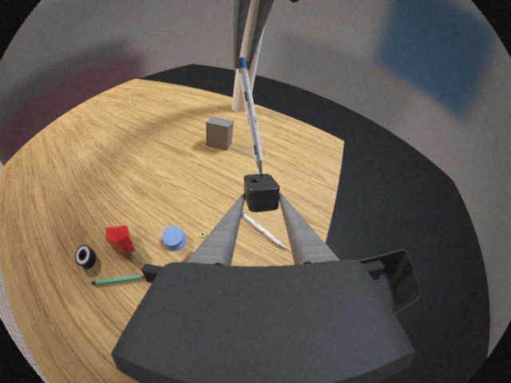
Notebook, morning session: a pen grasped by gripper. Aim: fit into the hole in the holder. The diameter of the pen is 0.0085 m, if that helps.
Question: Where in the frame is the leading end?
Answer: (261, 178)

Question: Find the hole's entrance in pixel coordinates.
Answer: (254, 180)

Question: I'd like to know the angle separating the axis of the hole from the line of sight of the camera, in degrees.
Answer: 69°

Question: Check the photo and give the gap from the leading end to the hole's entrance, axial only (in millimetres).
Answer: 0 mm

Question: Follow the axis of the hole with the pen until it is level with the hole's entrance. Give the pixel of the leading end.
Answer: (261, 178)

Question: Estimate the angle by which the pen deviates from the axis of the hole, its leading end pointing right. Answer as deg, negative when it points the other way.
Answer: 10

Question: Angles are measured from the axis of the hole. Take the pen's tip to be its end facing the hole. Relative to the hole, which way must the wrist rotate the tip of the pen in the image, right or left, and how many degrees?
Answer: Left, 10 degrees

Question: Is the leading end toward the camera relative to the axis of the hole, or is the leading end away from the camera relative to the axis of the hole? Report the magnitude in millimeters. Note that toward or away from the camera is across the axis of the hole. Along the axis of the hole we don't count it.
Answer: Unclear from this view: somewhere between 4 mm toward and 8 mm away. A closer look or another angle would help.

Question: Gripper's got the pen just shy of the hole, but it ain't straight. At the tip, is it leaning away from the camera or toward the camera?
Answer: Toward
